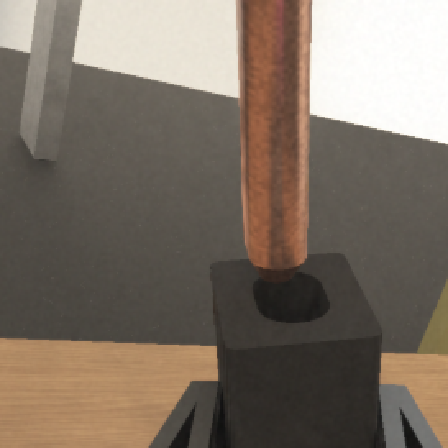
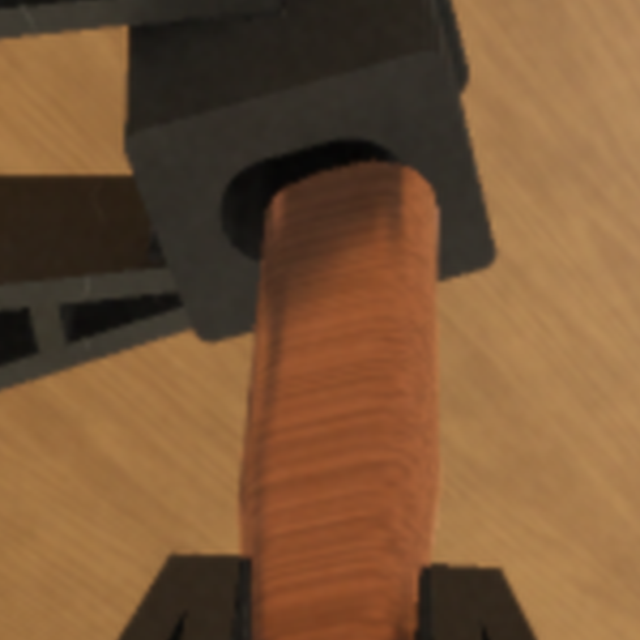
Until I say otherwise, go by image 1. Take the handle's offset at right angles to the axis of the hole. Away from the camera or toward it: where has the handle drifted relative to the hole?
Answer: Away from it
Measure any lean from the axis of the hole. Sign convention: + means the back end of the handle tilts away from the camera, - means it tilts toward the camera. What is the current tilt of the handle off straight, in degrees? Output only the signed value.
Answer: -5.2
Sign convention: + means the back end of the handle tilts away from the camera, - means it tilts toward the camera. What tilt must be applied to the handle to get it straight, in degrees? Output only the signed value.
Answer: +5.2
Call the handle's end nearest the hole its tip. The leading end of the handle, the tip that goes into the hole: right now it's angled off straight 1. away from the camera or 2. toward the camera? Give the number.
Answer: 1
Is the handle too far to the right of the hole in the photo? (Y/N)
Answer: N
